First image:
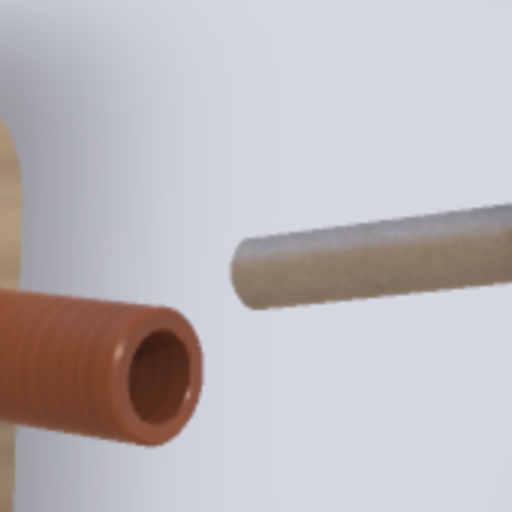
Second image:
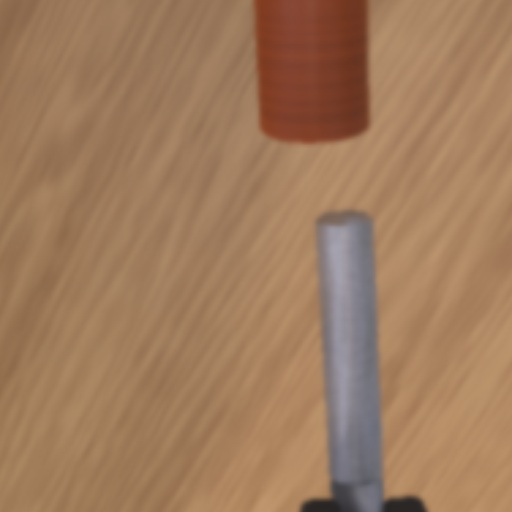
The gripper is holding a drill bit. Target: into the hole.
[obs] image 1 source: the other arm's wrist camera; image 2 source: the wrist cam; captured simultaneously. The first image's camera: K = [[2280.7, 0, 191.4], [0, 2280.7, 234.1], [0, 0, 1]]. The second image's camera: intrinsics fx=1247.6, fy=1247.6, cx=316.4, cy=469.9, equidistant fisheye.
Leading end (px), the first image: (248, 274)
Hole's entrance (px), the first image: (161, 377)
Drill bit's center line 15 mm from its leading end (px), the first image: (397, 256)
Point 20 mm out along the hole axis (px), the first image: (351, 403)
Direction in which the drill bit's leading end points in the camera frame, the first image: [-0.77, 0.11, 0.63]
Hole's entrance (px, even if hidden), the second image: (314, 129)
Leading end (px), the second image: (343, 214)
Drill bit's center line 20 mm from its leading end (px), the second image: (352, 397)
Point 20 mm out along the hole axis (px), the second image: (319, 297)
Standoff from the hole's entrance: 6.7 mm
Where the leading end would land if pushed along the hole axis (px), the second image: (342, 152)
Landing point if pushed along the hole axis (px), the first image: (187, 268)

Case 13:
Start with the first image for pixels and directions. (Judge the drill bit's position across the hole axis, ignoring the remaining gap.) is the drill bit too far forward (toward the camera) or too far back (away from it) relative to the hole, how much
too far back, 1.7 mm

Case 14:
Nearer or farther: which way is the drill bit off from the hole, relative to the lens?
Farther

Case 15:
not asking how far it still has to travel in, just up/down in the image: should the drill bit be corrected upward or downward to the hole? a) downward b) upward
a

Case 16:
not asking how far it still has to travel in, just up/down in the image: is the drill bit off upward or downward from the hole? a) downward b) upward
b

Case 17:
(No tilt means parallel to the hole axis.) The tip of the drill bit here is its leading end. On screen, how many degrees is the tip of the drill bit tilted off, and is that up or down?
10°, down
